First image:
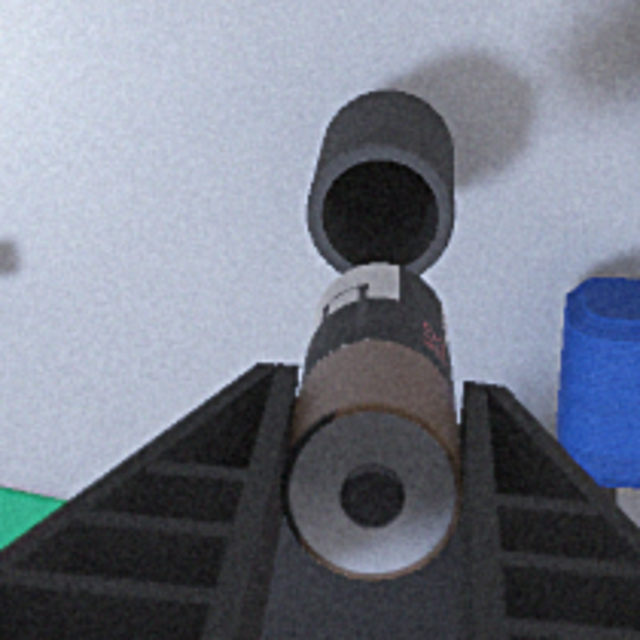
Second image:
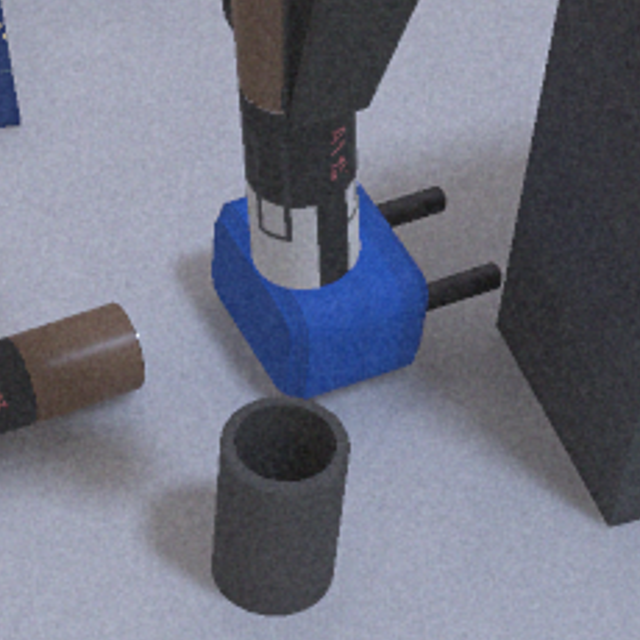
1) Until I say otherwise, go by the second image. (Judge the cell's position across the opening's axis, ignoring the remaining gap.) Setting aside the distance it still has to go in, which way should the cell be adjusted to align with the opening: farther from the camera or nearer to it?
Nearer
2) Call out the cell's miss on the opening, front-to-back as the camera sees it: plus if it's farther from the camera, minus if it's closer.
+1.6 mm
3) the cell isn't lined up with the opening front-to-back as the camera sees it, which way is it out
back, away from the camera
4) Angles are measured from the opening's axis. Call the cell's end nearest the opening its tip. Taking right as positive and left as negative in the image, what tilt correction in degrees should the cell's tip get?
-6°
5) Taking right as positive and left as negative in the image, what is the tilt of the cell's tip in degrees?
6°
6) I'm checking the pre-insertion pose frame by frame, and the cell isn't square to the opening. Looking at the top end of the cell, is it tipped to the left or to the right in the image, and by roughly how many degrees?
To the left, about 6°
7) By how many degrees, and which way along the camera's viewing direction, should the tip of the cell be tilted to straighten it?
2° toward the camera
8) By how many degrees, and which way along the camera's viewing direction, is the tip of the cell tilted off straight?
2° away from the camera
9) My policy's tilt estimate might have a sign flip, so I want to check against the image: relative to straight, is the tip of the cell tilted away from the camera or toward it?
The tip is tilted away from the camera.
